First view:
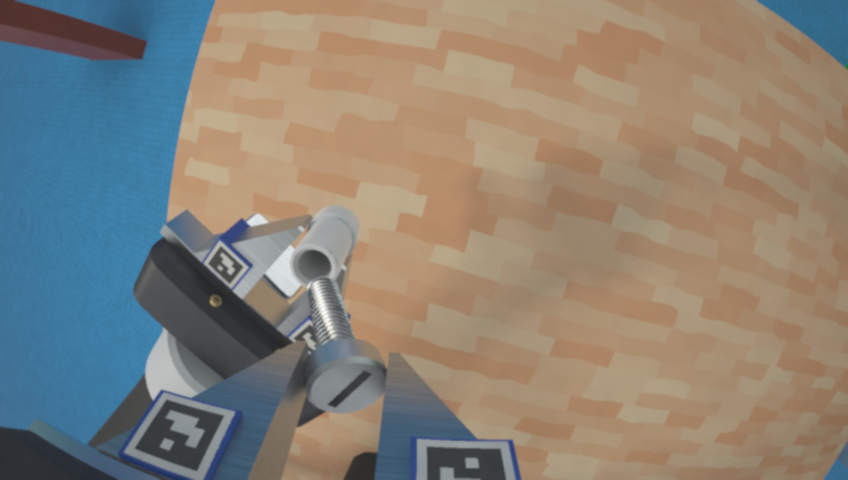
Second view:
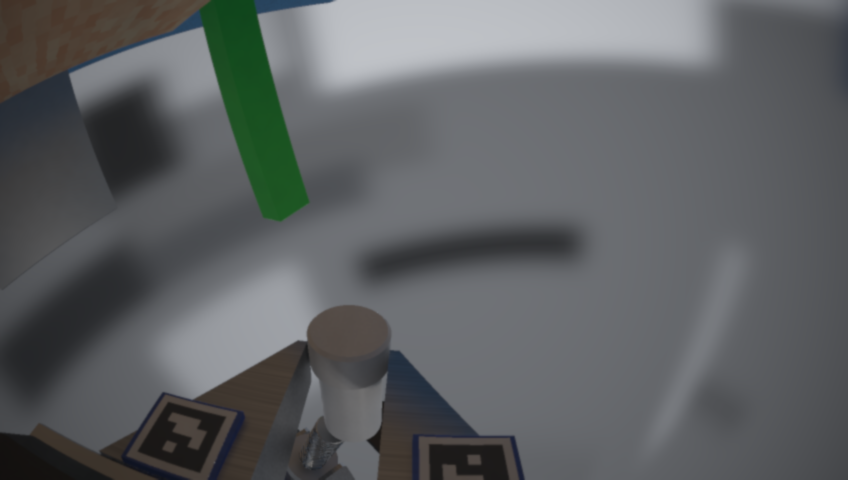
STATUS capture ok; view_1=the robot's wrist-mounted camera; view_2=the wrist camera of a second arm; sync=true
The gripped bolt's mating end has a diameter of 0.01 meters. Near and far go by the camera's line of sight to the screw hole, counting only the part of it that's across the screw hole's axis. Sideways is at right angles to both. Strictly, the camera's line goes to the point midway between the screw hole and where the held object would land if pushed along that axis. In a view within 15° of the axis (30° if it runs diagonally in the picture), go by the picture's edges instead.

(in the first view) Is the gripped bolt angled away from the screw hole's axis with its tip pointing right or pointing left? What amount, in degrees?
20.8° left
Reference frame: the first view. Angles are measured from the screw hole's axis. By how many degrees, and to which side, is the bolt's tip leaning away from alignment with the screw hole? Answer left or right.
20.8 degrees, left
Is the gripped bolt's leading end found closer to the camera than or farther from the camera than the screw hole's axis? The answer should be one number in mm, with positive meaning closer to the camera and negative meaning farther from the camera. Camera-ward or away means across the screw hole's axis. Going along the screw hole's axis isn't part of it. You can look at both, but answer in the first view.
-2
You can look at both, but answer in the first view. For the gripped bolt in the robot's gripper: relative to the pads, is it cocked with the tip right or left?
left
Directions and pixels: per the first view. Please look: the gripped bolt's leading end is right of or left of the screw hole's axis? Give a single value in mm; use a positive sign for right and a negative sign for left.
5
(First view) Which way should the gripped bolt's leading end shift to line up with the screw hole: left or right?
left
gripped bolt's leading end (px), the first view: (322, 289)
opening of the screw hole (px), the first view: (313, 267)
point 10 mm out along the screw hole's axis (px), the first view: (304, 283)
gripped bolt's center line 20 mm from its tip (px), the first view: (333, 333)
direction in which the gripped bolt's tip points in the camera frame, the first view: [-0.35, -0.46, 0.82]
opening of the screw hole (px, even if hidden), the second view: (352, 419)
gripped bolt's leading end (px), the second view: (332, 428)
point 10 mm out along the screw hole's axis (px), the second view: (354, 438)
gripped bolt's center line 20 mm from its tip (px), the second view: (319, 447)
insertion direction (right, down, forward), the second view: [0.10, -0.88, -0.46]
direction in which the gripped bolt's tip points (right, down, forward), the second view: [0.41, -0.71, -0.57]
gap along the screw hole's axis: 4 mm
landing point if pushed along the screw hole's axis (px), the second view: (331, 419)
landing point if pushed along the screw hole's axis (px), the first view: (326, 282)
